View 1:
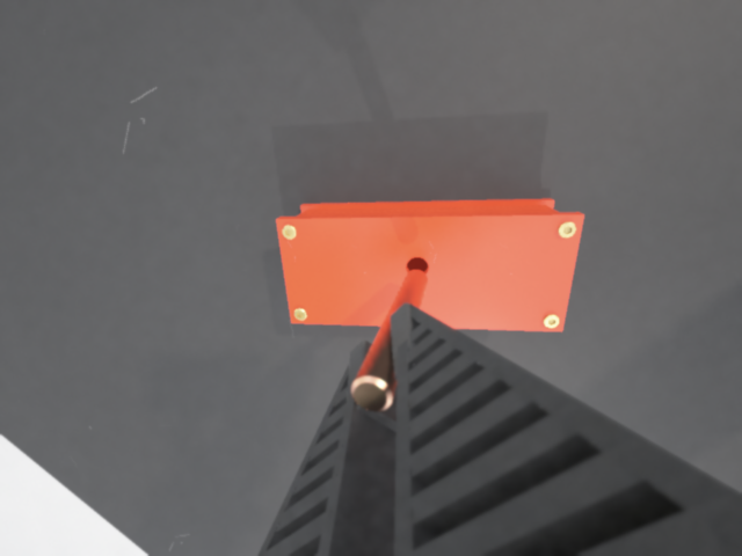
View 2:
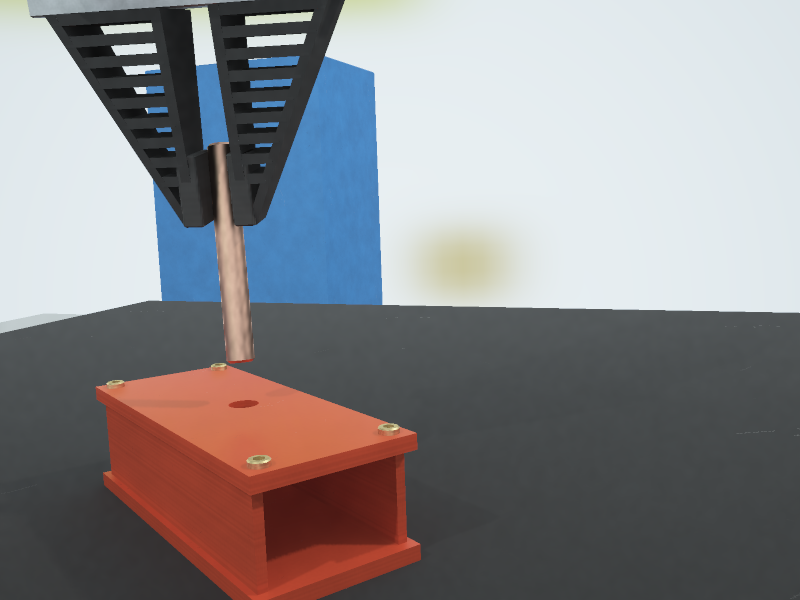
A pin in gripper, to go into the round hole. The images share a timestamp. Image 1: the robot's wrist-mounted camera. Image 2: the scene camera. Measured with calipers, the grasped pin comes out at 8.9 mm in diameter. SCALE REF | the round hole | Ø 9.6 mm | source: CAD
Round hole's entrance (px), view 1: (417, 267)
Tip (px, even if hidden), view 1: (416, 279)
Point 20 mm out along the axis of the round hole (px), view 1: (416, 286)
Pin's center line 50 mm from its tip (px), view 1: (389, 348)
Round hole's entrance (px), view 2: (243, 404)
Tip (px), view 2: (241, 361)
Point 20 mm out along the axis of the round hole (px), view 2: (239, 342)
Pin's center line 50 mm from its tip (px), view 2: (226, 204)
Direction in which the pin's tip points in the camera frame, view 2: [0.09, 1.00, 0.02]
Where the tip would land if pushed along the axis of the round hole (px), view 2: (243, 404)
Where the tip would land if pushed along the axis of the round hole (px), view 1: (417, 267)
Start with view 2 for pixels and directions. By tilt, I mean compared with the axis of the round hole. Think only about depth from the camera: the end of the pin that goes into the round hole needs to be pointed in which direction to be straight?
Away from the camera
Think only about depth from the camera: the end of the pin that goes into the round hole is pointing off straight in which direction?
Toward the camera
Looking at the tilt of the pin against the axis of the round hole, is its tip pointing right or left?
Right
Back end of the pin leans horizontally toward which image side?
Left
